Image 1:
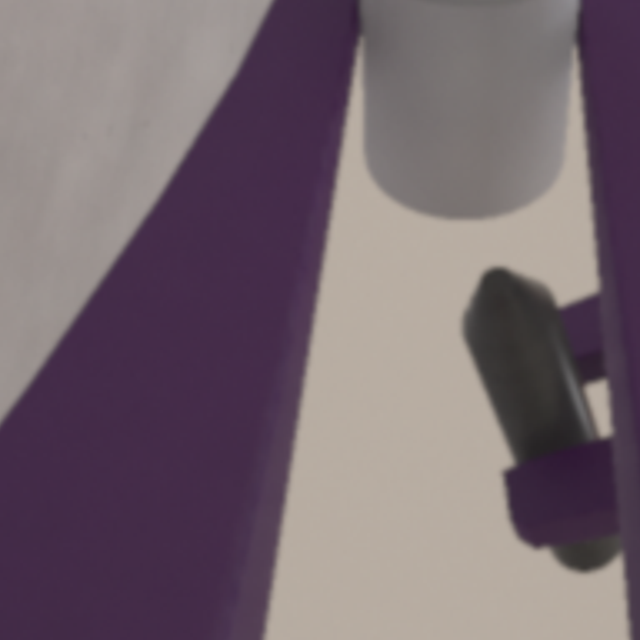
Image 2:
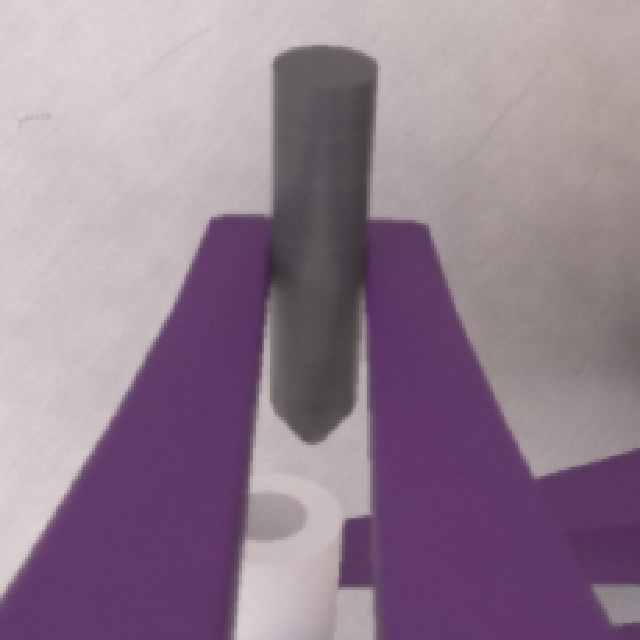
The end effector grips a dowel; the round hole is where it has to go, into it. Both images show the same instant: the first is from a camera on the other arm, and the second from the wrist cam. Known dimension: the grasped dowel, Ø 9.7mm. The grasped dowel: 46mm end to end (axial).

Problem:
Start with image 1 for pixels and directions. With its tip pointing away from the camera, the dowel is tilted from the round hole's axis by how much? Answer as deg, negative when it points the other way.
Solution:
-4

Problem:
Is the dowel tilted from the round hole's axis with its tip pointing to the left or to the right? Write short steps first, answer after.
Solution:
Tip at (495, 279)
20 mm back along its center line: (539, 400)
If it were straight, that would be at (488, 416)
The difference has a component of 51.4 px to the right
At about 9.59 px/mm, that's 51.4 / 9.59 = 5.4 mm
Its back end leans asin(5.4 / 20) = 16° that way, so its tip points to the left
=> left

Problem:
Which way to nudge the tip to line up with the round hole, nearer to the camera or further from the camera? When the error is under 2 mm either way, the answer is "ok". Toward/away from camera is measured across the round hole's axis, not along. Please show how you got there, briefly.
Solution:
Image 1: tip at (495, 279), round hole at (465, 147)
Image 2: tip at (312, 435), round hole at (265, 515)
Let g be the gap along the axis, d the offset away from image 1's camera, and s the offset to the right in image 1
s ≈ 3.4 mm
In image 1 it looks 12.2 mm out along the axis: 0.75 g - 0.66 d + 0.01 s = 12.2
In image 2 it looks 4.7 mm across the axis (right is positive): -0.99 d + 0.12 s = 4.7
Solving: g = 12.4 mm, d = -4.3 mm
=> further
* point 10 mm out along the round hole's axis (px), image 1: (462, 226)
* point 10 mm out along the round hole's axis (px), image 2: (270, 439)
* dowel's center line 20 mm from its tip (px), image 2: (317, 295)
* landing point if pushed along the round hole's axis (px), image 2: (305, 529)
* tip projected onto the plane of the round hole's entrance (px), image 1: (500, 181)

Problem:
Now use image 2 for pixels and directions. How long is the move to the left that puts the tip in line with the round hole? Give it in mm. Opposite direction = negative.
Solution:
+4.8

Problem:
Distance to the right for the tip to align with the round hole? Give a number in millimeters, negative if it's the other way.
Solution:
-4.8

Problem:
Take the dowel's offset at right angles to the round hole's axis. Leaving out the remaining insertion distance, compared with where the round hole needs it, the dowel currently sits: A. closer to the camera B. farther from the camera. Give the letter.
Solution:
A

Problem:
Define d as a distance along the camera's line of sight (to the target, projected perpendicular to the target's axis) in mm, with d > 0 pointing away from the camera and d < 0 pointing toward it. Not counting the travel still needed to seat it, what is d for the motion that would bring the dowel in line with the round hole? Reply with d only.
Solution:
2.7
